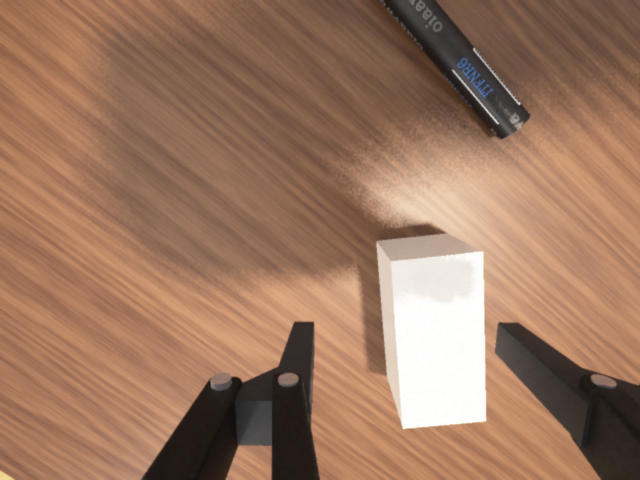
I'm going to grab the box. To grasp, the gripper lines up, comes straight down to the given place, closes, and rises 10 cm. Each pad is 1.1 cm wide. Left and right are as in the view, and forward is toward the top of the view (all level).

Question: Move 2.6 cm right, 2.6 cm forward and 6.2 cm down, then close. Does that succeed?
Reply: No
